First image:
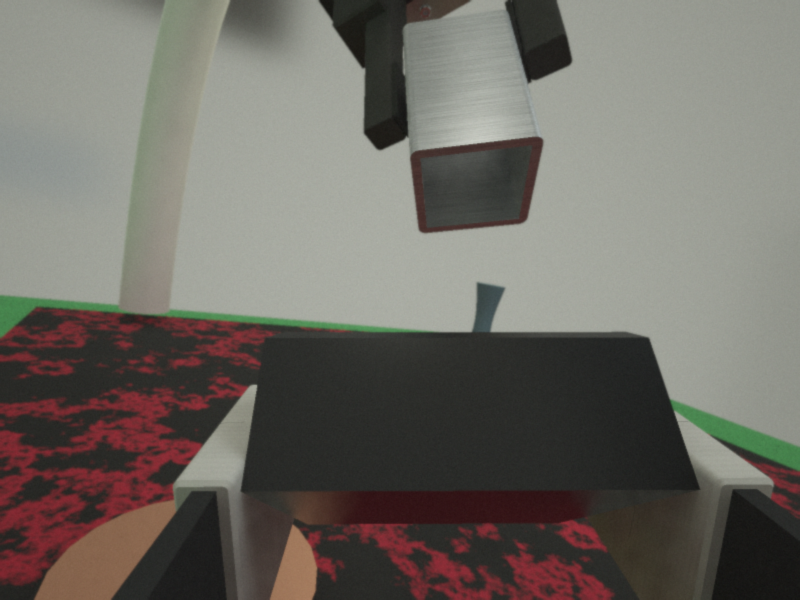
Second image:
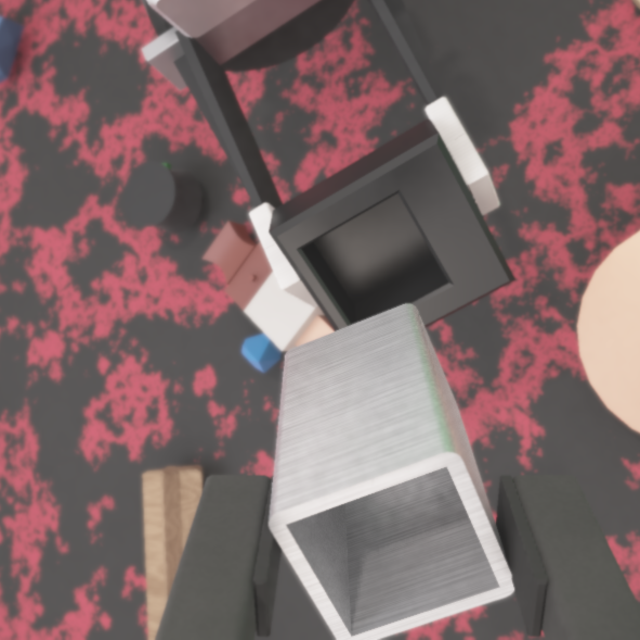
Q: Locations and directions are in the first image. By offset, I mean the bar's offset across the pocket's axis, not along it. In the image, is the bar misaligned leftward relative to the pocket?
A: No
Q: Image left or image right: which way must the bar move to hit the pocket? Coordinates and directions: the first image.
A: Image left
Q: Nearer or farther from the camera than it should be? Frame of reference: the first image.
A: farther
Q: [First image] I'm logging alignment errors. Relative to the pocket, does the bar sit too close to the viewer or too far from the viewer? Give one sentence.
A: It sits too far from the viewer.
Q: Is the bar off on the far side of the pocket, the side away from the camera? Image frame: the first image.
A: Yes
